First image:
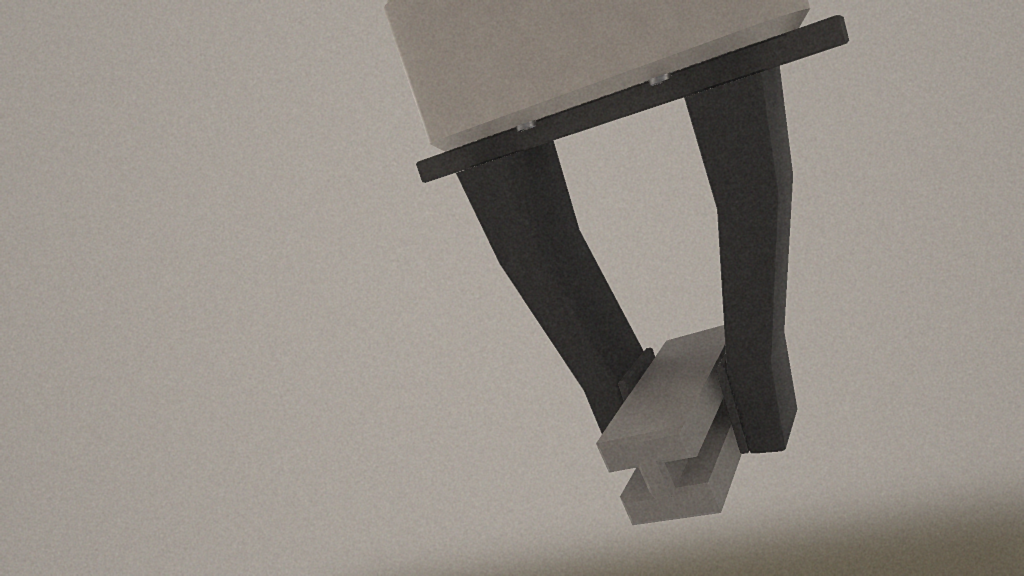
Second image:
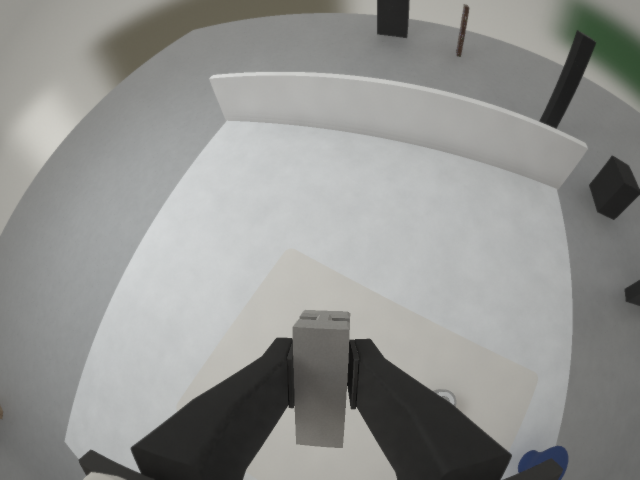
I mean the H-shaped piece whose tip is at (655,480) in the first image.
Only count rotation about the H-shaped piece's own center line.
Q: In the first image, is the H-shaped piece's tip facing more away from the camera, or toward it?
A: toward
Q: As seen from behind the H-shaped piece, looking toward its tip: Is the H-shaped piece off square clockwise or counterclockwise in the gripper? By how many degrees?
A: 5.7° clockwise
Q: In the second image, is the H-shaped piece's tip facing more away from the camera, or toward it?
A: away
